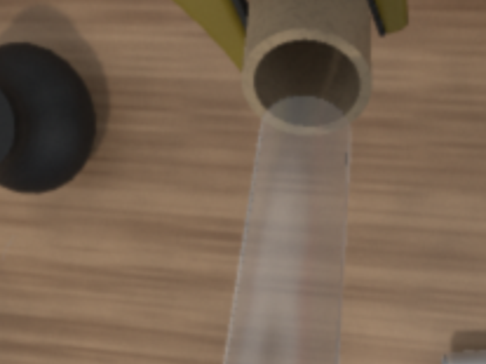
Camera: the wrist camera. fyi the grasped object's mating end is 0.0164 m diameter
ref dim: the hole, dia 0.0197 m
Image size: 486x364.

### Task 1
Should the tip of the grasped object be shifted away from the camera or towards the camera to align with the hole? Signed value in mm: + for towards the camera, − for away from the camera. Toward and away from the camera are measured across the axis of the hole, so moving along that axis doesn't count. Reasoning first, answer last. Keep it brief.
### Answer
Tip at (306, 129), hole at (307, 84)
Gap along the axis ≈ 9.6 mm
Pushed straight in, it lands at (308, 96)
Its miss has a component of 11.2 px away from the camera
Scale that way ≈ 4.39 px/mm
Offset = 11.2 / 4.39 = 2.6 mm
Answer: 2.6
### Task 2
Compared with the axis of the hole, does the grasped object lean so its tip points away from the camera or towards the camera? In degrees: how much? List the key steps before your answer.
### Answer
If it were straight, the grasped object would be seen about 40° from end-on
It's seen about 39° from end-on
Its back end leans 40 - 39 = 1° towards the camera, so its tip points away from the camera
Answer: 1 degree away
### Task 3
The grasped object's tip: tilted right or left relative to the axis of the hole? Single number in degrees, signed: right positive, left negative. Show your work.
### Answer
Tip at (306, 129)
50 mm back along its center line: (283, 347)
If it were straight, that would be at (297, 353)
The difference has a component of 13.9 px left
At about 6.87 px/mm, that's 13.9 / 6.87 = 2.0 mm
Its back end leans asin(2.0 / 50) = 2° that way, so its tip points right
Answer: 2
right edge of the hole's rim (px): (360, 88)
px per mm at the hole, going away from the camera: 4.4
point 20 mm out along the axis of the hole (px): (303, 158)
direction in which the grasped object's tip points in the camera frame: [0.01, -0.76, 0.65]
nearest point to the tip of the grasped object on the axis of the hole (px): (305, 118)
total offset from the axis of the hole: 2.6 mm
